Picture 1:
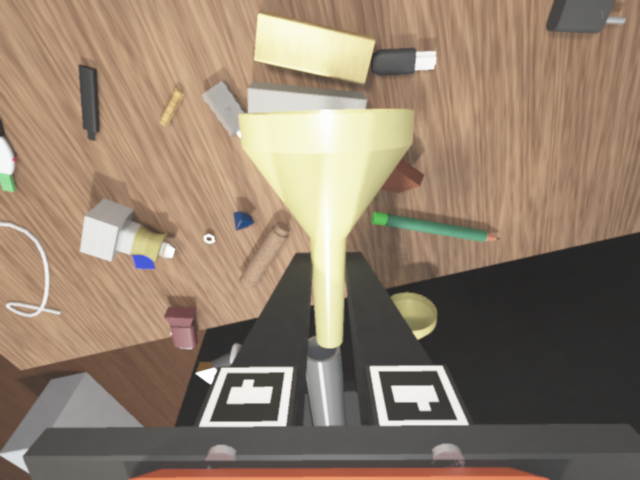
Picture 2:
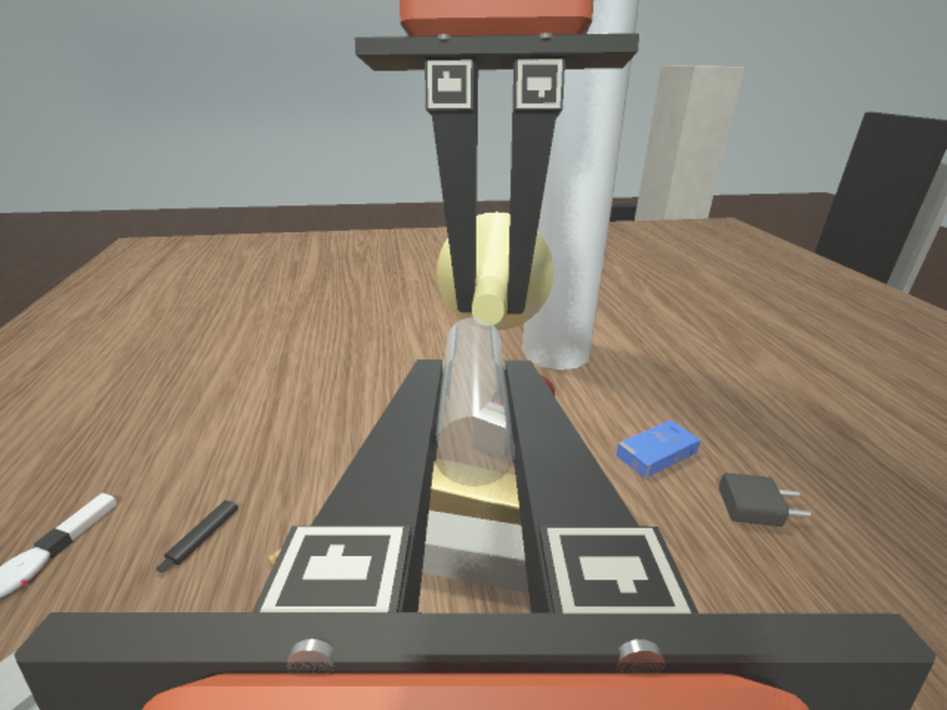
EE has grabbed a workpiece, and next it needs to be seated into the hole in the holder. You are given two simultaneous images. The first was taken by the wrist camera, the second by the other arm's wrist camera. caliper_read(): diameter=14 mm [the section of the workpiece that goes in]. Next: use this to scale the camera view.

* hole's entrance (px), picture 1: [321, 347]
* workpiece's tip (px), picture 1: [329, 339]
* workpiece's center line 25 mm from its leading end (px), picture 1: [328, 288]
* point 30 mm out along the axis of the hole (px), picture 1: [314, 294]
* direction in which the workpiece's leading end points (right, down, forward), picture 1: [0.02, 0.93, 0.36]
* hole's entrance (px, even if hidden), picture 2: [473, 342]
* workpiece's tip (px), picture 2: [487, 310]
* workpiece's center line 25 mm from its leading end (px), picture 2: [490, 296]
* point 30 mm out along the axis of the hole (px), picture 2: [473, 314]
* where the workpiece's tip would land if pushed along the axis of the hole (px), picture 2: [488, 321]
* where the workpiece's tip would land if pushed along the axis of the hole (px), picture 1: [331, 359]

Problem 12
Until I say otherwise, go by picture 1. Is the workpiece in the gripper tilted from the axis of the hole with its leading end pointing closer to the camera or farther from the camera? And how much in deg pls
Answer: 5° closer

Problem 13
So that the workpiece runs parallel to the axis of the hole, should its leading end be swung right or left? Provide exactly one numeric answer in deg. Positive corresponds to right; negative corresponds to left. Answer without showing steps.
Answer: +4

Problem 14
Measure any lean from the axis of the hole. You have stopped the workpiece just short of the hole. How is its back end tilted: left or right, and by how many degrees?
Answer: Right, 4°

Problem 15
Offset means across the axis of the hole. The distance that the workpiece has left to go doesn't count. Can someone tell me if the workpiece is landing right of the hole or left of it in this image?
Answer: It's landing right of it.

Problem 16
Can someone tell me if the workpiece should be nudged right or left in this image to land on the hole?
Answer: It should be nudged left.

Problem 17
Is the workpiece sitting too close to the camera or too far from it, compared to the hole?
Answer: Too close

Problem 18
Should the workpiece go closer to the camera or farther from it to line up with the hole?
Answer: Farther
